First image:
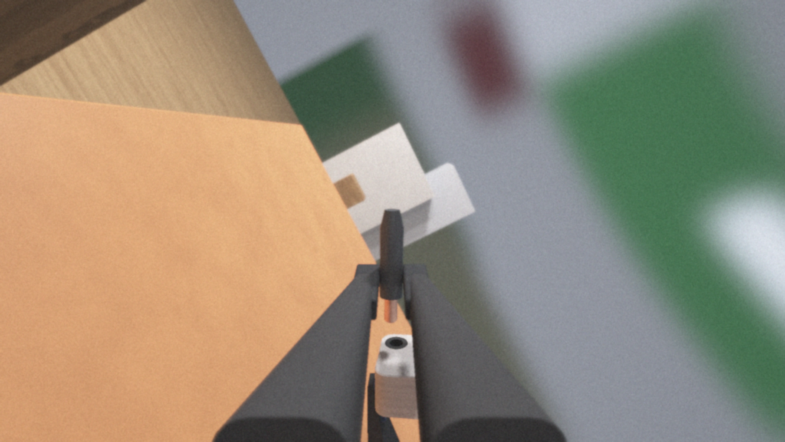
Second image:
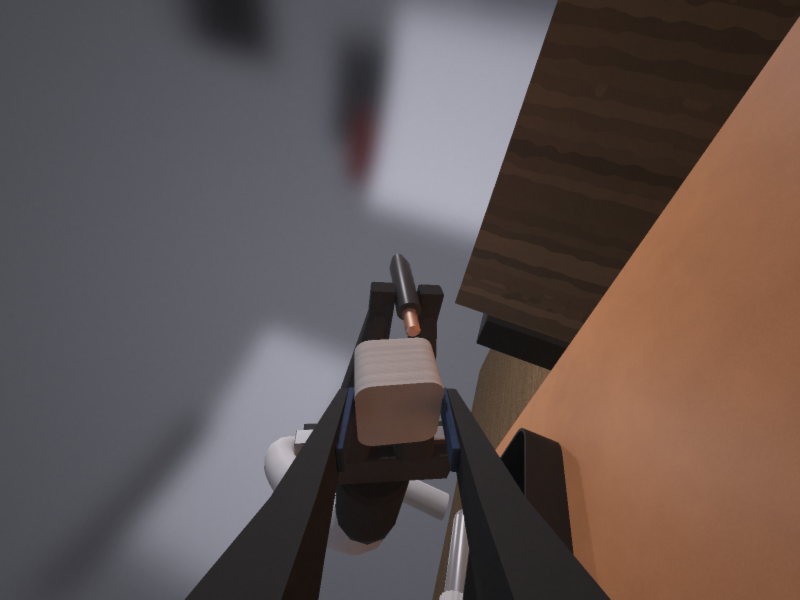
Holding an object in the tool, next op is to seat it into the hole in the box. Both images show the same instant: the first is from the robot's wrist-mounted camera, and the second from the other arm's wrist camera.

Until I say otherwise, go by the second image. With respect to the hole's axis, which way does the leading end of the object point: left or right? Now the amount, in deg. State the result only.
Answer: 1° left
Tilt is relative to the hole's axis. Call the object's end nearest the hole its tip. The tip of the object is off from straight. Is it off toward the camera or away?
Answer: away
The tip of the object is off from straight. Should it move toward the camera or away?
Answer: toward
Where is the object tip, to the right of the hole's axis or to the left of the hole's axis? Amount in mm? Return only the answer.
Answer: 2.2 mm right
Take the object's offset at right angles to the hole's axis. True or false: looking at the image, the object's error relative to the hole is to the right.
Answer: True
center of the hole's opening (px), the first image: (396, 342)
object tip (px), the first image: (390, 321)
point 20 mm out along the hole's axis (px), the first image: (396, 299)
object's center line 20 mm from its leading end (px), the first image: (391, 275)
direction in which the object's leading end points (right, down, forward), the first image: [-0.01, 0.99, 0.17]
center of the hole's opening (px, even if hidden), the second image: (411, 353)
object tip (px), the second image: (413, 332)
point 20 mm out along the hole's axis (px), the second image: (403, 315)
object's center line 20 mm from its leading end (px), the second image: (405, 296)
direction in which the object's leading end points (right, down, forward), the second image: [0.12, 0.66, -0.74]
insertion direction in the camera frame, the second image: [0.11, 0.59, -0.80]
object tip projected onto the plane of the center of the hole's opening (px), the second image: (418, 353)
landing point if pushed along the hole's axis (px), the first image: (390, 343)
